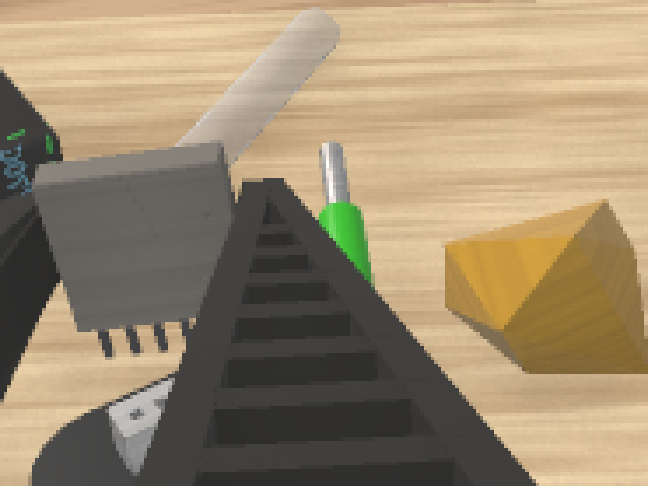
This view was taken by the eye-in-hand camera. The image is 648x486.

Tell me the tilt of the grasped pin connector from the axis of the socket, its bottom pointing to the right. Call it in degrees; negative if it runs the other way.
+4
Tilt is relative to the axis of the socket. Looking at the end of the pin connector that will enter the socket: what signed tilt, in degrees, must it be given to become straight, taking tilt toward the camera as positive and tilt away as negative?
-4°
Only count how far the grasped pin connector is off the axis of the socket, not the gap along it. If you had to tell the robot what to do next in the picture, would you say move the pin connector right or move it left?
I'd say move it right.
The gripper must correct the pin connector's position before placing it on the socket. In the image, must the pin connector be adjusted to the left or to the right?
To the right
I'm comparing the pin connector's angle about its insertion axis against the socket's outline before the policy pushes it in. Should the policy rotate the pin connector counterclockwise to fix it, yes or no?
Yes.
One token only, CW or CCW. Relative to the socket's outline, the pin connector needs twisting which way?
CCW
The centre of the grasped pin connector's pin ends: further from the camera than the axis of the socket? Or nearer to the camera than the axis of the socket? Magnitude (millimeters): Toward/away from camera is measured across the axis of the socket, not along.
1 mm further
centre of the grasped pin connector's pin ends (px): [177, 347]
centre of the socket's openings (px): [198, 384]
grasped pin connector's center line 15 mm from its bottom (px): [152, 256]
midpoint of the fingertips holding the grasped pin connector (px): [152, 227]
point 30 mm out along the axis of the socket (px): [169, 207]
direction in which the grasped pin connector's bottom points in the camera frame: [0.14, 0.83, 0.54]
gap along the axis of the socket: 6 mm
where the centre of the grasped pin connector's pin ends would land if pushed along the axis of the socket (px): [183, 382]
